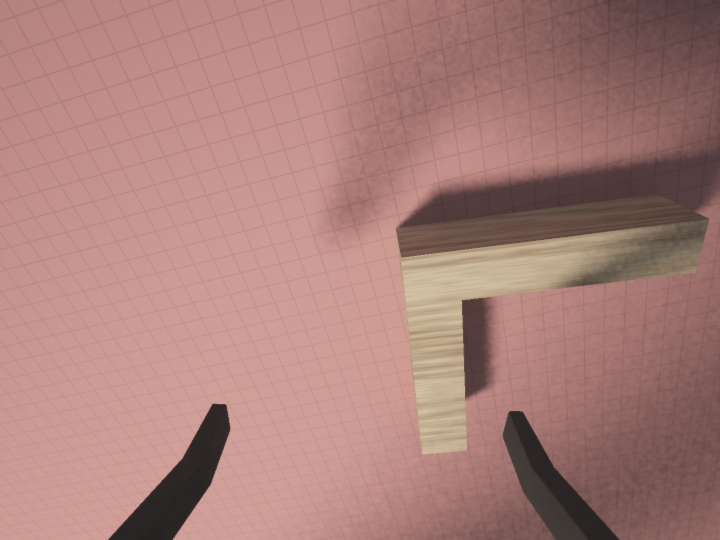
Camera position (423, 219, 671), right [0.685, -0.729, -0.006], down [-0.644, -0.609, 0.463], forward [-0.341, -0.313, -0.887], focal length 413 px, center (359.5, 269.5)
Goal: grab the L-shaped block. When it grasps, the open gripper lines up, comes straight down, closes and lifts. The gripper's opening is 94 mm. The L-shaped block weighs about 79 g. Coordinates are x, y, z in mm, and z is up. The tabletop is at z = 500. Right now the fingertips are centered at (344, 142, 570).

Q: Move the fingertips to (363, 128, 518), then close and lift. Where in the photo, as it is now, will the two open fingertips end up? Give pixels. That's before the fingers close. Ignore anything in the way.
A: (311, 320) and (522, 326)

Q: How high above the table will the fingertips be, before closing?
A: 18 mm

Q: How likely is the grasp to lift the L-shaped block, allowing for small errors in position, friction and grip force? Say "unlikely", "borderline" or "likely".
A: likely

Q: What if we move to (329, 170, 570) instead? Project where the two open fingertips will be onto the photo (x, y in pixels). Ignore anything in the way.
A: (130, 397) and (415, 404)

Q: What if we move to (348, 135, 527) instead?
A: (273, 343) and (490, 349)
